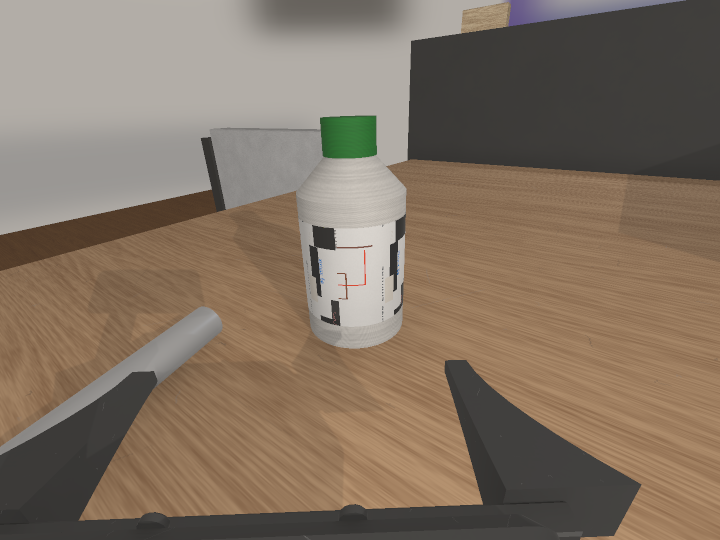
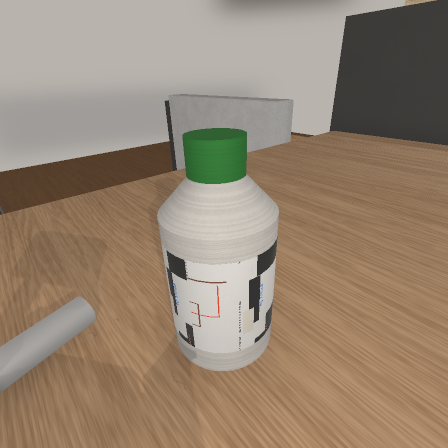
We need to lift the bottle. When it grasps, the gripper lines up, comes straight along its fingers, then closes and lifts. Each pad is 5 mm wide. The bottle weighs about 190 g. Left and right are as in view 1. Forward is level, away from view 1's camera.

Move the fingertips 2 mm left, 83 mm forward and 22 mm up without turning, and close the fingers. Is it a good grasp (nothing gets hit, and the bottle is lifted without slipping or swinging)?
No.

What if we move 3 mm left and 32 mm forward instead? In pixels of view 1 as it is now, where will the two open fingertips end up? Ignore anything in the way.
(191, 318) and (419, 310)

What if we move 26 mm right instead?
(237, 374) and (527, 363)

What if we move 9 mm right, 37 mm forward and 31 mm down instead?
(239, 368) and (440, 360)

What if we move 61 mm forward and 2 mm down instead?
(226, 288) and (415, 281)

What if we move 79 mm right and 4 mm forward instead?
(403, 361) and (684, 351)

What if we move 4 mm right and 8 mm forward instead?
(181, 358) and (451, 348)

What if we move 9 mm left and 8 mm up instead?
(119, 357) and (417, 346)
